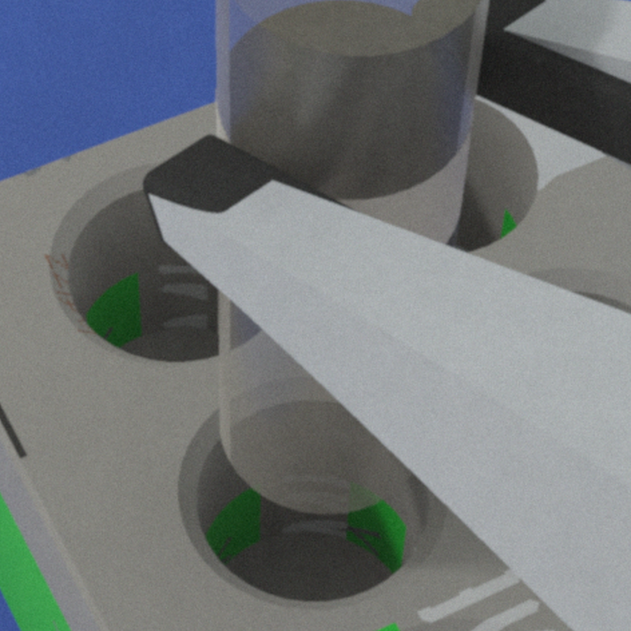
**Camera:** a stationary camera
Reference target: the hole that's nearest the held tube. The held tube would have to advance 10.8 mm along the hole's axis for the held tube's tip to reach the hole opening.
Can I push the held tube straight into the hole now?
Yes. It's lined up and straight, so guide it straight in.

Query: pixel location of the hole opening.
[313, 489]

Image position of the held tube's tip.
[324, 427]

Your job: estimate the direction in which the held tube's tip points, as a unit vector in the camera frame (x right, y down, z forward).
[-0.07, 0.54, 0.84]

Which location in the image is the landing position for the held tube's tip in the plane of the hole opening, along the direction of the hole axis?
[321, 480]

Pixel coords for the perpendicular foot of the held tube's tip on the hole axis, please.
[316, 436]
